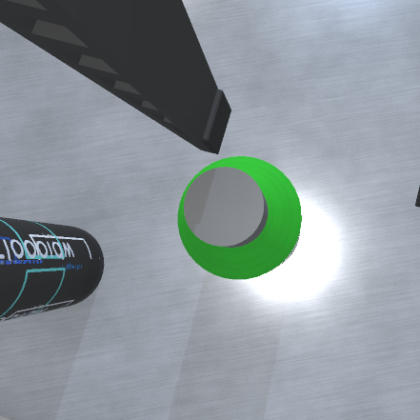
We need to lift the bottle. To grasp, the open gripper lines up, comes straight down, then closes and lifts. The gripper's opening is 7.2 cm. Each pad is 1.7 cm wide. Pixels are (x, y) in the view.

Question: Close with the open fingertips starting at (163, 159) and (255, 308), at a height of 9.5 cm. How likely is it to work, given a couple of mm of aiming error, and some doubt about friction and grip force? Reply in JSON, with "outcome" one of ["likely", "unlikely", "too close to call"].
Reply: {"outcome": "too close to call"}
